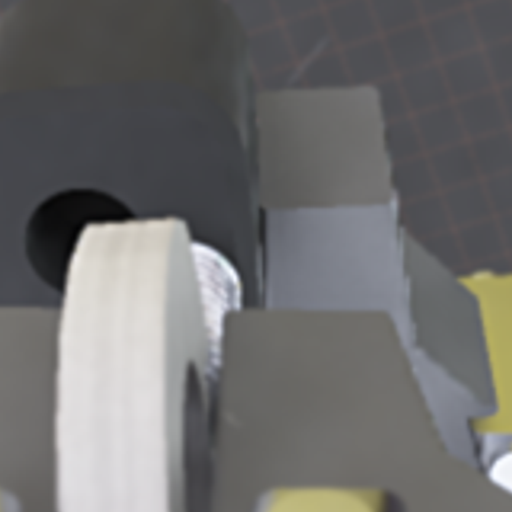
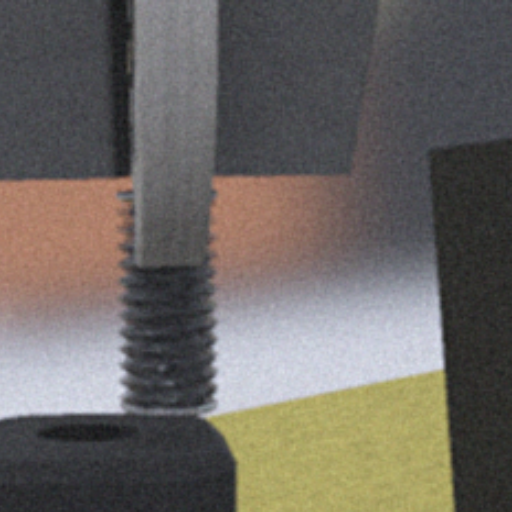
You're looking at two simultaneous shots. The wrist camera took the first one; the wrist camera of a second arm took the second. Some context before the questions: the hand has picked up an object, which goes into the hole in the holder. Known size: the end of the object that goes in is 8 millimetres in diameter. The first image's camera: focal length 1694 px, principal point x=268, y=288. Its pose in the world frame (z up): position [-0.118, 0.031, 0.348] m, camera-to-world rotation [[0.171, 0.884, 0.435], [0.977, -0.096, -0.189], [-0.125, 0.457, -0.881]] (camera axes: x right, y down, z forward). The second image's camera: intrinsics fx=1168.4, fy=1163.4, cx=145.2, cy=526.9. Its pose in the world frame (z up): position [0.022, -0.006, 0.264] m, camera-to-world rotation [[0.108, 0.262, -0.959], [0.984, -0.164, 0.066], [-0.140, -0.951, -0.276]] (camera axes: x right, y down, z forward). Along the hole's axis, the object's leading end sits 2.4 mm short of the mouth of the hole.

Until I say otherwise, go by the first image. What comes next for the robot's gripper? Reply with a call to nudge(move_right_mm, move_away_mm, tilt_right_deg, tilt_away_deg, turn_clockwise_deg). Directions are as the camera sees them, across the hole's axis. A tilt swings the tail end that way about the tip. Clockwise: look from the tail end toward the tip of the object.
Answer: nudge(-7.2, -1.2, 0, -2, 0)
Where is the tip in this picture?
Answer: x=183, y=290
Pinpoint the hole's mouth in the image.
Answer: x=84, y=243
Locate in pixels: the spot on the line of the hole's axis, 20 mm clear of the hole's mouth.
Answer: x=51, y=385
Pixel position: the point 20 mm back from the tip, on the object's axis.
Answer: x=166, y=454
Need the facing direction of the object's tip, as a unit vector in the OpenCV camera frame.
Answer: [0.00, -0.47, 0.88]
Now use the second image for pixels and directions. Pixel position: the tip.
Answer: x=169, y=408
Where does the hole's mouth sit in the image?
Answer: x=87, y=432
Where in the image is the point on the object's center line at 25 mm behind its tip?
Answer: x=165, y=69
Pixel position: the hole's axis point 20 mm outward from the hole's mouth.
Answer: x=81, y=178
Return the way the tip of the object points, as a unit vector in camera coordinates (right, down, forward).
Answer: [0.02, 0.95, 0.30]
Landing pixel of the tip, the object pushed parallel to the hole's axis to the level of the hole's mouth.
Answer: x=169, y=438
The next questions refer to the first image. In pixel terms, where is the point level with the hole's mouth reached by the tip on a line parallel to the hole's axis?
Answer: x=184, y=275
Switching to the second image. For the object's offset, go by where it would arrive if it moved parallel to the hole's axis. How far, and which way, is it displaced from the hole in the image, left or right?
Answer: 6.6 mm right
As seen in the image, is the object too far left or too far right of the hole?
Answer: Too far right
